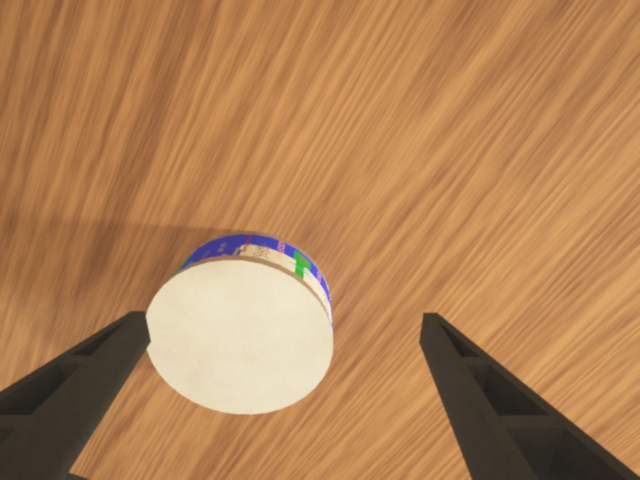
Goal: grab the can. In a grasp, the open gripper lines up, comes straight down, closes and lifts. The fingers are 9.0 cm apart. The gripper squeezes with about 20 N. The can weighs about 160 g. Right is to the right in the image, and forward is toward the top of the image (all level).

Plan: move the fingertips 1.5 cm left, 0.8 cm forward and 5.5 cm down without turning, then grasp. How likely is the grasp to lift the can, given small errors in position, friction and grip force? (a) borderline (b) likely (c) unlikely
c

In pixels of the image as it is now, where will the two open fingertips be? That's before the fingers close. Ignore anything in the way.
(167, 241) and (358, 242)

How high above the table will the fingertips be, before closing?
1.2 cm

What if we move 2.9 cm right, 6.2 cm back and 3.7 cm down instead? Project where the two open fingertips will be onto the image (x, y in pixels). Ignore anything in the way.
(263, 386) and (444, 387)

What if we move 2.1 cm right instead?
(210, 326) and (482, 327)

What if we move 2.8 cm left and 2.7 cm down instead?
(111, 285) and (334, 286)

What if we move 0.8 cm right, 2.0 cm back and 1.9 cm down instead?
(199, 339) and (422, 340)
